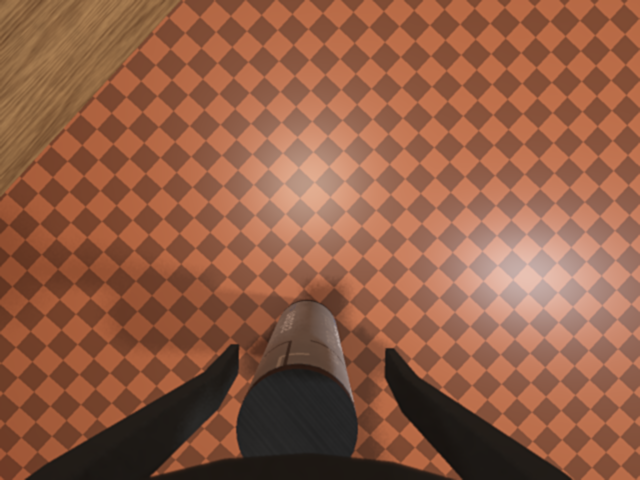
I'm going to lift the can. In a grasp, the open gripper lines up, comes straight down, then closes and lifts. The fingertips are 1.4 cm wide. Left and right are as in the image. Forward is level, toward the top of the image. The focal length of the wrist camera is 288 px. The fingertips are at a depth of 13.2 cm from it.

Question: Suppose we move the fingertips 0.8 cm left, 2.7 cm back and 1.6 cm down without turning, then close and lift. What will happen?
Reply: It's held firmly, and lifts cleanly.

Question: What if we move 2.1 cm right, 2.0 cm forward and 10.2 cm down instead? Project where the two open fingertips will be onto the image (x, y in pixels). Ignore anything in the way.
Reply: (298, 280) and (380, 282)

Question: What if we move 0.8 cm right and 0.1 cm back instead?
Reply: (257, 362) and (402, 365)

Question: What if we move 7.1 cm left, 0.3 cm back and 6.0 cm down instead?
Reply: (154, 325) and (256, 327)

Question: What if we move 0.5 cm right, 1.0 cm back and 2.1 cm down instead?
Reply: (259, 361) and (385, 364)

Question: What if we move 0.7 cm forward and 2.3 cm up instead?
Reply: (222, 368) and (399, 372)

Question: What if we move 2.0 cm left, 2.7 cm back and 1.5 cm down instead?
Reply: (208, 399) and (339, 401)

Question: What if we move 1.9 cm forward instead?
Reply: (238, 317) and (384, 321)

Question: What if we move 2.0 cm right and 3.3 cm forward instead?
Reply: (281, 287) and (427, 291)
